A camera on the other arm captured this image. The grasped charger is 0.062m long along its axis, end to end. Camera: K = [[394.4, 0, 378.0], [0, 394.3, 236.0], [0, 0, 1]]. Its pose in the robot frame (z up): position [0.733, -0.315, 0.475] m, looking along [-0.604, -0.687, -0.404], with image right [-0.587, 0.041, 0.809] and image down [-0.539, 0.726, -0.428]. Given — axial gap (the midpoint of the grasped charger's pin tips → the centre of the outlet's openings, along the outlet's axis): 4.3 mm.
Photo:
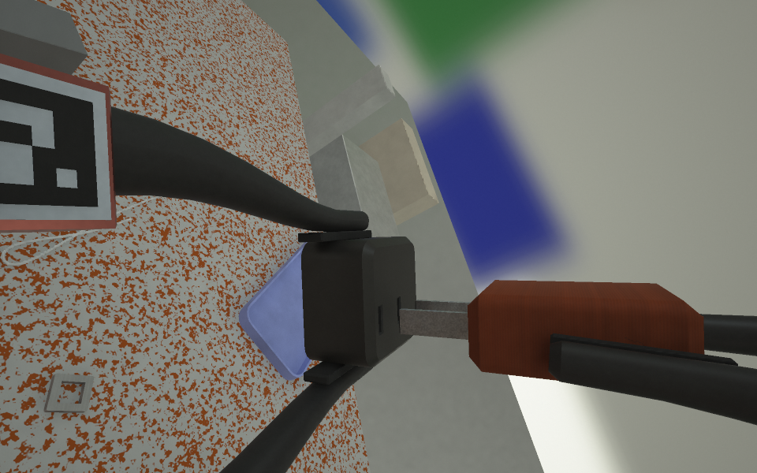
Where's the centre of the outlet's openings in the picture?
(390, 314)
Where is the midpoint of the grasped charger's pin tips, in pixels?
(408, 315)
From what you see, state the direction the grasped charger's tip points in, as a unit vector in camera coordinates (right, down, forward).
[-0.91, 0.02, 0.42]
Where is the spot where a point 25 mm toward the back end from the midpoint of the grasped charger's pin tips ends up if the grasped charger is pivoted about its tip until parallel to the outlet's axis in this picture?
(503, 321)
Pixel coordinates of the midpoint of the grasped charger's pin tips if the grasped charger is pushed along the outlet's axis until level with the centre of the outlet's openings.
(393, 314)
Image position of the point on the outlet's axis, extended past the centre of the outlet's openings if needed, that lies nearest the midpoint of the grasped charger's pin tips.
(405, 315)
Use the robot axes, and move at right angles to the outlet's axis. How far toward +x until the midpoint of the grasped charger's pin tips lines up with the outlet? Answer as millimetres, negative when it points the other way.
2.0
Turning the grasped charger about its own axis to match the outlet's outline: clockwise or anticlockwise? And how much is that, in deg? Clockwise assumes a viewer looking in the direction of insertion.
0°
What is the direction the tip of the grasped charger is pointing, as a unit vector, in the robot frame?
[0.27, -0.31, -0.91]
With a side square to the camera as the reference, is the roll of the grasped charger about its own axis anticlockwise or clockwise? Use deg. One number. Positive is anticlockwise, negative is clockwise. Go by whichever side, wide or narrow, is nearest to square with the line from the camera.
13
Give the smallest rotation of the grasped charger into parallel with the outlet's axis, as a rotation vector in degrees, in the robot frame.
[0, 0, 0]
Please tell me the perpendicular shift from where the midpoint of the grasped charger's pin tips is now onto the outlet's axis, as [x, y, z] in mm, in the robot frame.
[2.0, 1.0, 0.2]
